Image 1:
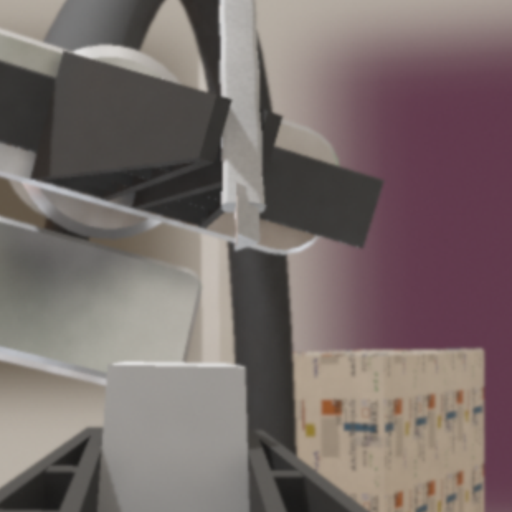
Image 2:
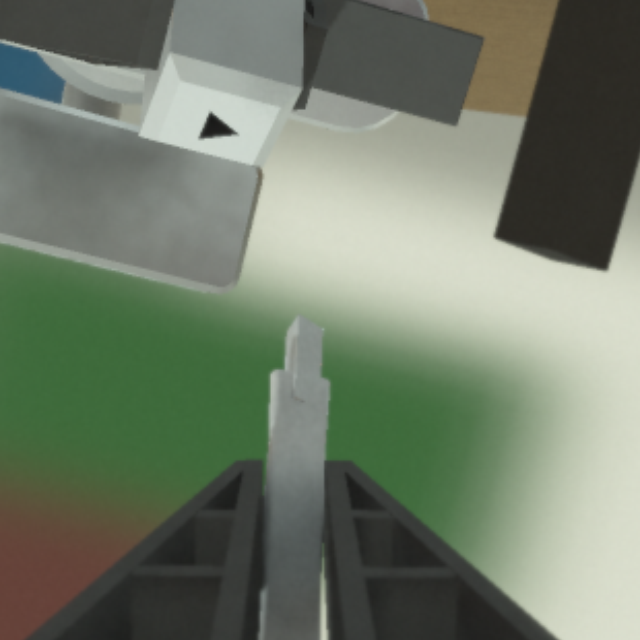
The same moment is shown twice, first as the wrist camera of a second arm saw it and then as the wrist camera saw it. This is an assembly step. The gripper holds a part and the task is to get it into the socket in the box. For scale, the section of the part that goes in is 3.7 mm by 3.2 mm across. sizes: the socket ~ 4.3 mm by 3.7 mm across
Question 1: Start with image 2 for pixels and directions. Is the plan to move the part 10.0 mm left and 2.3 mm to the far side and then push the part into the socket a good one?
Not yet. Tilt the part's rear end 4° to the near side, pivoting on its leading end. Then make that move, and push it straight in.
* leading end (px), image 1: (244, 242)
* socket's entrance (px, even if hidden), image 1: (175, 385)
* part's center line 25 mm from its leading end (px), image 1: (240, 112)
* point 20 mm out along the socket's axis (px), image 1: (178, 258)
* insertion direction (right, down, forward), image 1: [-0.02, 0.80, -0.60]
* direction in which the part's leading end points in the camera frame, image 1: [-0.02, 0.84, -0.54]
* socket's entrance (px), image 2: (215, 128)
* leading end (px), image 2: (302, 324)
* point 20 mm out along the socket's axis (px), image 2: (206, 269)
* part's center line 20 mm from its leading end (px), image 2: (294, 508)
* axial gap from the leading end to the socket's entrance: 28.1 mm
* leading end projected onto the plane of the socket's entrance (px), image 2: (306, 117)
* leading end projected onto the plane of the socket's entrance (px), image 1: (249, 412)
